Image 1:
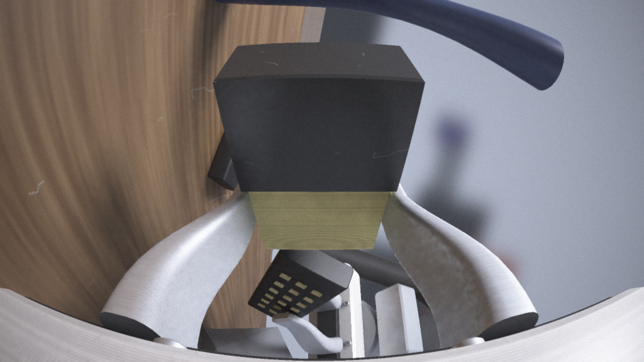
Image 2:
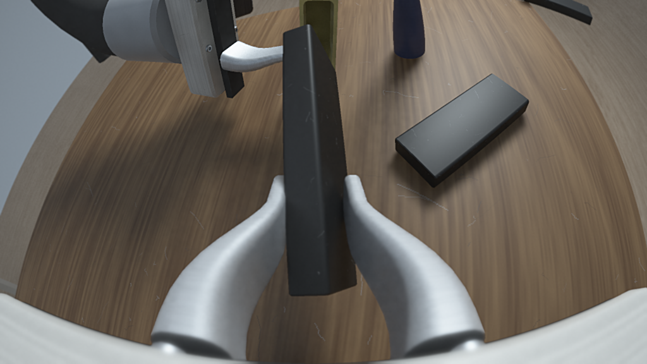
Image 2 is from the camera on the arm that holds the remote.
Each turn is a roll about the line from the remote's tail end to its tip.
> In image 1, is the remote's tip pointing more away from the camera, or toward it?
Toward
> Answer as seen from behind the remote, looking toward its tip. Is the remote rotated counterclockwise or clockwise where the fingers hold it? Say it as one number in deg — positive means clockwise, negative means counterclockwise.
-20
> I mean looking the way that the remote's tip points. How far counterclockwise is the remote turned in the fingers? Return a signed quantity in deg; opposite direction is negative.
20
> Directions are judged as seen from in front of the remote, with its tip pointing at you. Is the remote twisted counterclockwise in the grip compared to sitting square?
No
